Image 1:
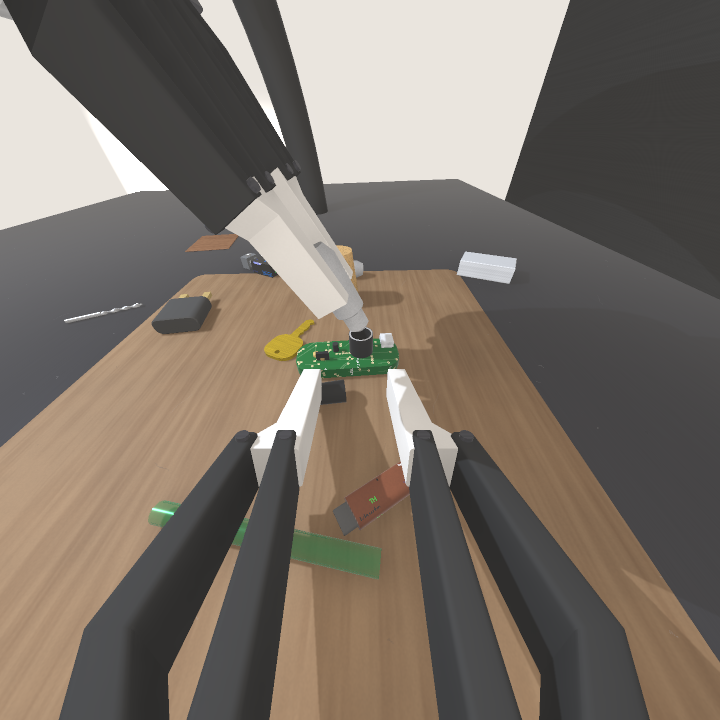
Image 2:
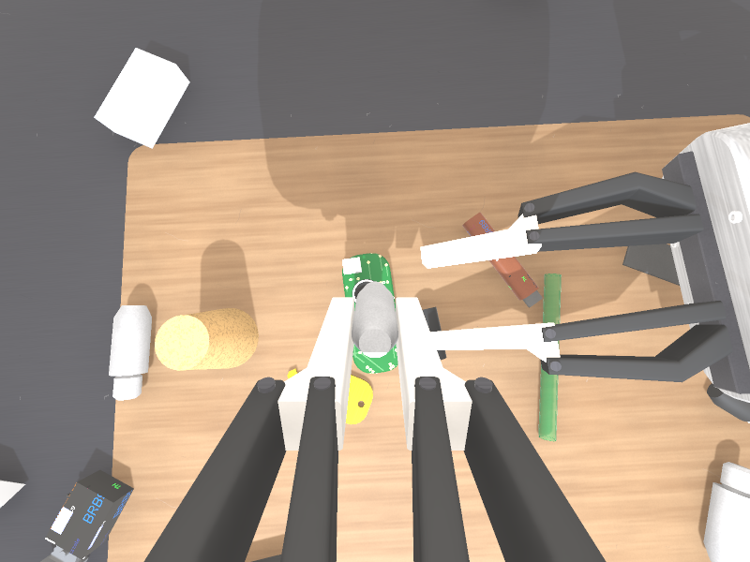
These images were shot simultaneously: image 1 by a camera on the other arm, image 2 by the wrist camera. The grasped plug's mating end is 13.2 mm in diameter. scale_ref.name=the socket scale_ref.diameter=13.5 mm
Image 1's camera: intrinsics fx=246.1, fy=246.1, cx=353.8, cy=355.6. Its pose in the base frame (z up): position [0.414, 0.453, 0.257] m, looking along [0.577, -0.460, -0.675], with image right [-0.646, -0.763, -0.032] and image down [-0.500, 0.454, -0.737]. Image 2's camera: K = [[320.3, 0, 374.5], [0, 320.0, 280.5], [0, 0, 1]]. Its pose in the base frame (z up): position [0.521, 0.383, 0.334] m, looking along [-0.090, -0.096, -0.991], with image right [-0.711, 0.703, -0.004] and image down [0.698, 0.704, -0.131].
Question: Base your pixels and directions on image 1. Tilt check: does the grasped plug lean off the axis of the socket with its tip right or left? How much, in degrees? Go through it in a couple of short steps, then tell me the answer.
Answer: Tip at (360, 327)
10 mm back along its center line: (352, 314)
If it were straight, that would be at (360, 313)
The difference has a component of 7.4 px left
At about 1.67 px/mm, that's 7.4 / 1.67 = 4.4 mm
Its upper end leans asin(4.4 / 10) = 26° that way, so its tip points right
Final answer: Right, 26°
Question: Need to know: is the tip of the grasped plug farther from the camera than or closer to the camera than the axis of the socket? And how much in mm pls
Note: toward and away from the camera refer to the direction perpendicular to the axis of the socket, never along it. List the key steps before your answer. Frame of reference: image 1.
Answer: Tip at (360, 327), socket at (360, 333)
Gap along the axis ≈ 8.5 mm
Pushed straight in, it lands at (360, 337)
Its miss has a component of 4.3 px closer to the camera
Scale that way ≈ 0.94 px/mm
Offset = 4.3 / 0.94 = 4.6 mm
Final answer: Closer, 4.6 mm
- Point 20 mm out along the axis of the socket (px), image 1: (360, 307)
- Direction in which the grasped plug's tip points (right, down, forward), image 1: [0.47, 0.67, 0.57]
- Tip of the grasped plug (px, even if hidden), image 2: (375, 292)
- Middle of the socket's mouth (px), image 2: (366, 293)
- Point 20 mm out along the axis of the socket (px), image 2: (365, 289)
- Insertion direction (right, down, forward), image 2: [0.00, 0.13, 0.99]
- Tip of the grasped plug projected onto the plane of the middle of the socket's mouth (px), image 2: (375, 293)
